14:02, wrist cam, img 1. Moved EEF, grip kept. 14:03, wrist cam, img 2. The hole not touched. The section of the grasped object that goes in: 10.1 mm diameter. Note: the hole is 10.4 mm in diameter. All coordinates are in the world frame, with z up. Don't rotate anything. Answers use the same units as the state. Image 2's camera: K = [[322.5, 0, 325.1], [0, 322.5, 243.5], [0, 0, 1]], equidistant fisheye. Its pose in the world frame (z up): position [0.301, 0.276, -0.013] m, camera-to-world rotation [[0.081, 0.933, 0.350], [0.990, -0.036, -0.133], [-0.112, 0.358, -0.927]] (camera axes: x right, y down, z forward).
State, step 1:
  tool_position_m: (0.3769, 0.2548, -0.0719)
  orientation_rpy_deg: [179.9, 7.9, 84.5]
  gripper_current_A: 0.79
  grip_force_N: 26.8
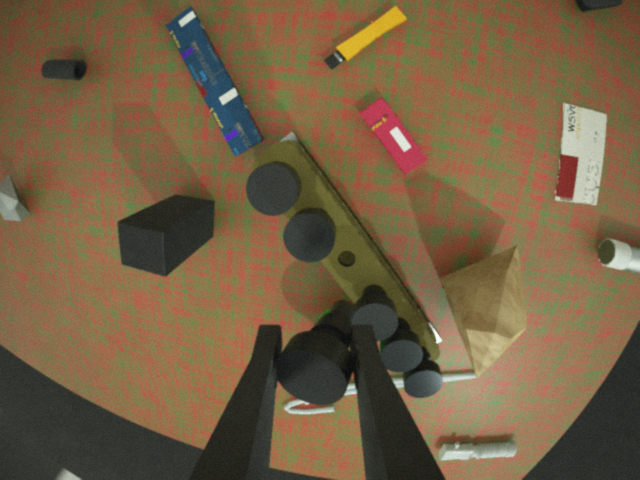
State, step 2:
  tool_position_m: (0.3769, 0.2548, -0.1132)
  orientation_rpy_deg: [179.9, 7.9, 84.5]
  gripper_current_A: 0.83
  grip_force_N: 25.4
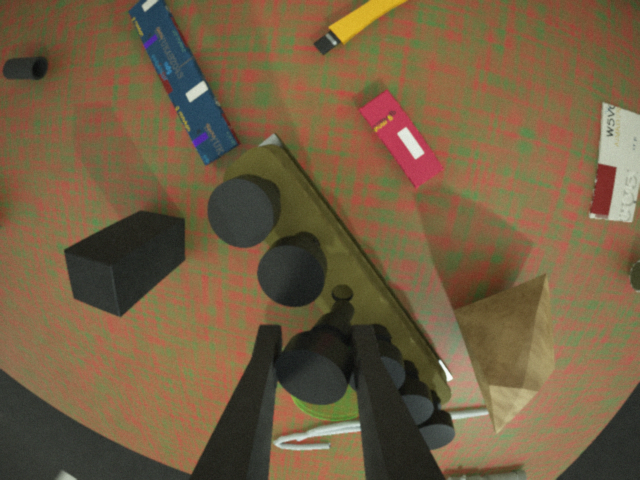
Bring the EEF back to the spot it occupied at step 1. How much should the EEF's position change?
(0.0000, 0.0000, 0.0413)
